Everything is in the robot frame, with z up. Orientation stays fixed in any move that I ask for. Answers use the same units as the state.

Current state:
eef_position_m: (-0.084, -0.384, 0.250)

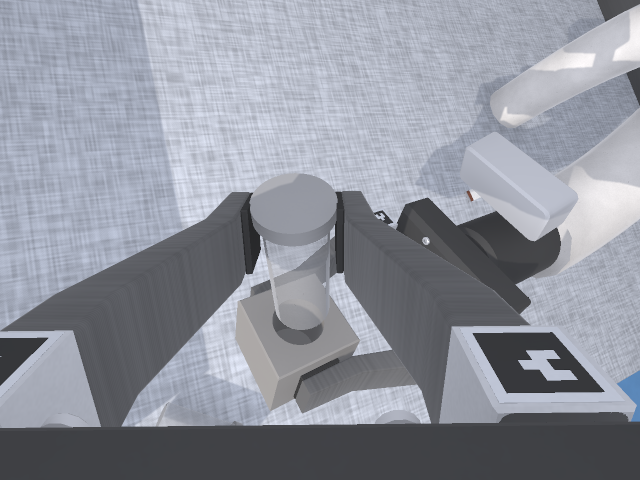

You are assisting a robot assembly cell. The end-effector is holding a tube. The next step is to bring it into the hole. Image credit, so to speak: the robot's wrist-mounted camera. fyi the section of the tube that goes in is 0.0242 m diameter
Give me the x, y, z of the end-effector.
(-0.084, -0.384, 0.250)
